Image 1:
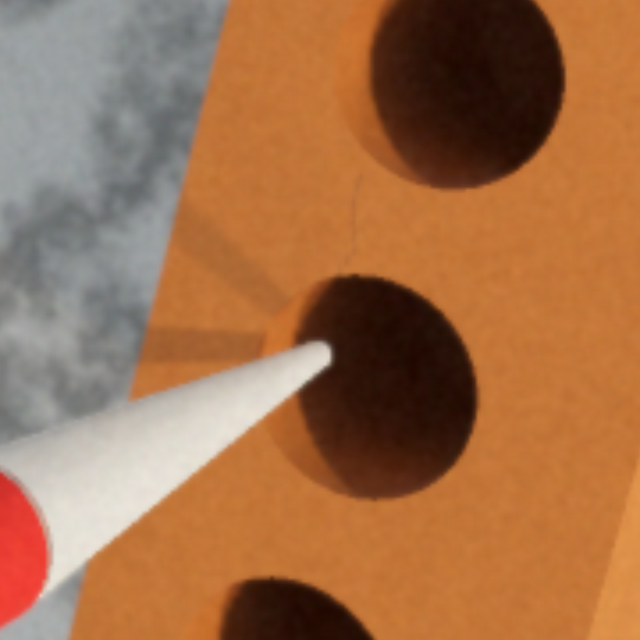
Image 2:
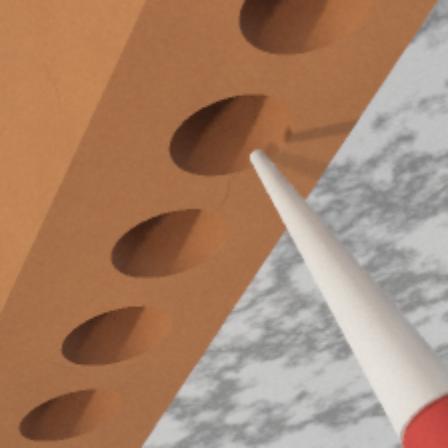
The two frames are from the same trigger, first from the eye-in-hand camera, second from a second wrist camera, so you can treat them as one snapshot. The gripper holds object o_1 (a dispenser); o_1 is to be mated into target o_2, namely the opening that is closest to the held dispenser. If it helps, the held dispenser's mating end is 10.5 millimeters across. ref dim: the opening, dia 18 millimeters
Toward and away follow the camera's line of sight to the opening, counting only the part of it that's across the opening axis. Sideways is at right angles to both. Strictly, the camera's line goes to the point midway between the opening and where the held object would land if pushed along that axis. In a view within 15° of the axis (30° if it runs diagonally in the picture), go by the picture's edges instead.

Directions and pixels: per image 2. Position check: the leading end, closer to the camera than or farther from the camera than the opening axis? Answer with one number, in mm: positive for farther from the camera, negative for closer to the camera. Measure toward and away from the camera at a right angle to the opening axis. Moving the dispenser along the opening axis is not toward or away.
3.6
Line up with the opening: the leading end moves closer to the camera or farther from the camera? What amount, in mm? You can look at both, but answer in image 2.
3.6 mm closer
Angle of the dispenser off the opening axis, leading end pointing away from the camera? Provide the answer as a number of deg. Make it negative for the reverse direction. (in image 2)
3
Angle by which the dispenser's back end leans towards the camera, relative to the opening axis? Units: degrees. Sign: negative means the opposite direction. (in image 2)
3
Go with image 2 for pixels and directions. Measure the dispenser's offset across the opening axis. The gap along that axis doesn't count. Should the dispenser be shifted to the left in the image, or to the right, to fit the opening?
It should be shifted to the left.
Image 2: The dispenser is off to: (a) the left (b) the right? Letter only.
b
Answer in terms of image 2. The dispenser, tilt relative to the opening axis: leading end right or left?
left
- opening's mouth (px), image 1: (363, 387)
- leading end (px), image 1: (318, 353)
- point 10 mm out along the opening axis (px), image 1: (325, 409)
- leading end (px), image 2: (256, 154)
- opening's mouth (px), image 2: (233, 136)
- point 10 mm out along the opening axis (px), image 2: (255, 192)
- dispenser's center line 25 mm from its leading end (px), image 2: (343, 281)
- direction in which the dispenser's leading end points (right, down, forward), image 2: [-0.56, -0.70, 0.45]
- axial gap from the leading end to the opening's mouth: 1.8 mm
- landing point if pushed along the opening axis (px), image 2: (252, 144)
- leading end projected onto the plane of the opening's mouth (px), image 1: (325, 350)
